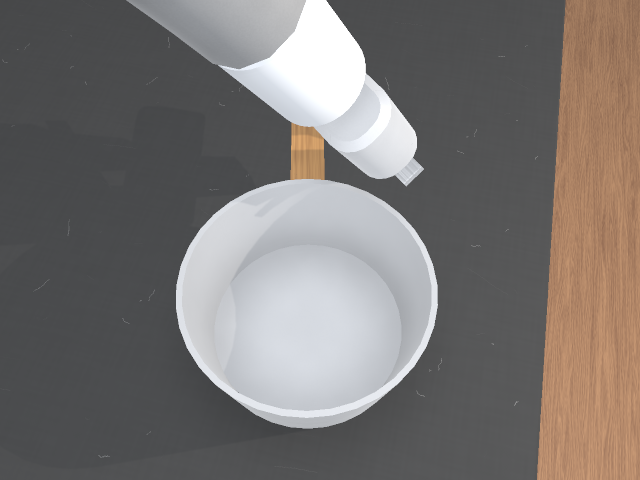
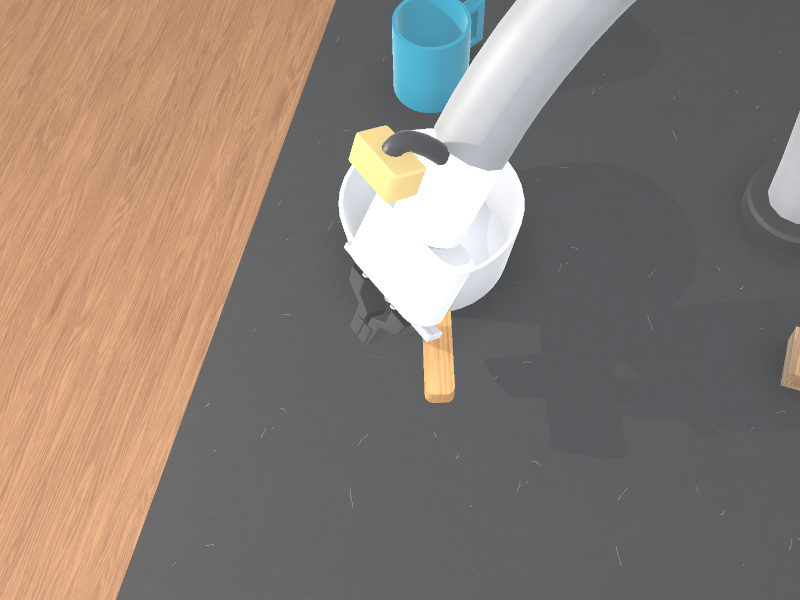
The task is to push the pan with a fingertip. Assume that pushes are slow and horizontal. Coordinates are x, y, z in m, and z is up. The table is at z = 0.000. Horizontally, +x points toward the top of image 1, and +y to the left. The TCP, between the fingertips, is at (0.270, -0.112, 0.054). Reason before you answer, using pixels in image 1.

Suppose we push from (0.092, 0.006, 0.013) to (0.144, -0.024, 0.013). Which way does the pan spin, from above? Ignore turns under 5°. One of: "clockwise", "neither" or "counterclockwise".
Center of mass: (307, 306)
Path: (196, 421) to (251, 338)
Looking along the push, its line passes 0.023 m left of the center of mass.
Pushing on the left turns it clockwise.
Answer: clockwise
